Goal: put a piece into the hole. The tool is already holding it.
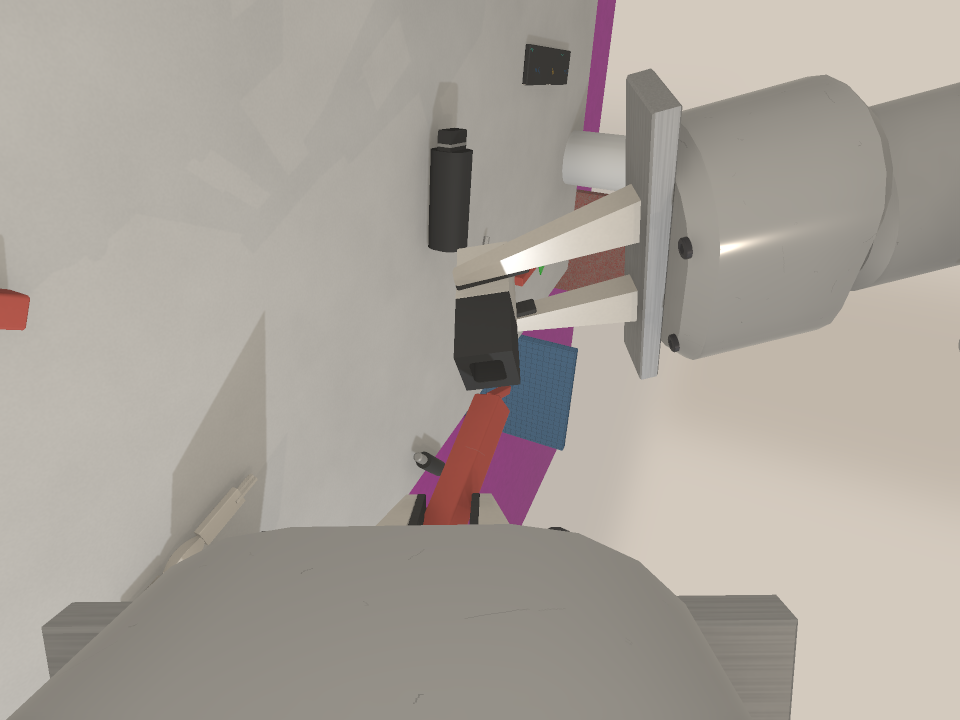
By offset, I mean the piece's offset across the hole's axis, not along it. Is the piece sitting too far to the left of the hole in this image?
No
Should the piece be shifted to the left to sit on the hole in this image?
Yes
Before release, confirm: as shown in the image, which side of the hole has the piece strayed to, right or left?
Right
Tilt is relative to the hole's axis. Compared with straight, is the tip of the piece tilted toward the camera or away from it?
The tip is tilted 4.5° toward the camera.
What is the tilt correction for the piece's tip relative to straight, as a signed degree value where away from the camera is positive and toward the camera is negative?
+4.5°
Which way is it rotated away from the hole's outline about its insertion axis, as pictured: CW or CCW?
CCW
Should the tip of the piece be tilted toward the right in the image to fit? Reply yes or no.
no
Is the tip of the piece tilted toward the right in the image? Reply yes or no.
yes
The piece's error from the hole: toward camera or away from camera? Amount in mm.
Away from camera, 4 mm.
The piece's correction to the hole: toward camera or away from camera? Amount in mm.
Toward camera, 4 mm.
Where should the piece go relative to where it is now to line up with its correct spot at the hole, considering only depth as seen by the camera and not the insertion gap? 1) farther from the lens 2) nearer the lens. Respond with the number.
2
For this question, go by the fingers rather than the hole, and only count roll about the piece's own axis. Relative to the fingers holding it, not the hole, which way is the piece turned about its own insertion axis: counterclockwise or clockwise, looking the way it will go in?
Counterclockwise
